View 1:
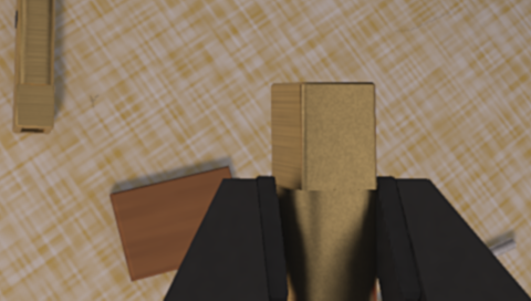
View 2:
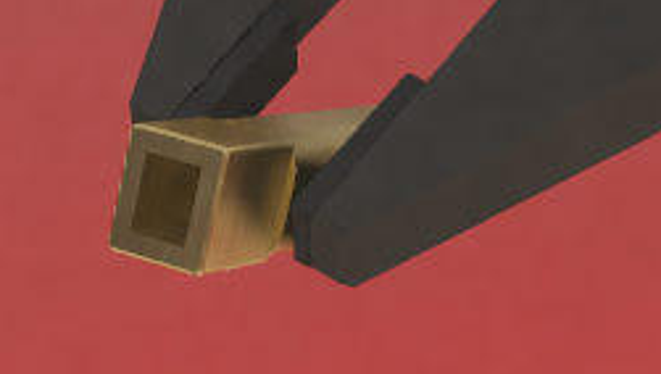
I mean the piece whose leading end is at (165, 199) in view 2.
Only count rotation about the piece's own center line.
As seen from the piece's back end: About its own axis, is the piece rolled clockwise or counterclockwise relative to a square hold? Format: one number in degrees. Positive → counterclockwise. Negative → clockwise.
-13
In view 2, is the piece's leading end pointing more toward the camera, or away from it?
Toward
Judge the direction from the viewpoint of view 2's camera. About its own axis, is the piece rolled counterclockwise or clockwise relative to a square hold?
Counterclockwise
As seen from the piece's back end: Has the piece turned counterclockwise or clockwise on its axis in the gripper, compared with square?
Clockwise
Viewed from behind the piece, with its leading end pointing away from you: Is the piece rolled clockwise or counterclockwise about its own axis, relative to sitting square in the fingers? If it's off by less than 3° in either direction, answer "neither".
Clockwise
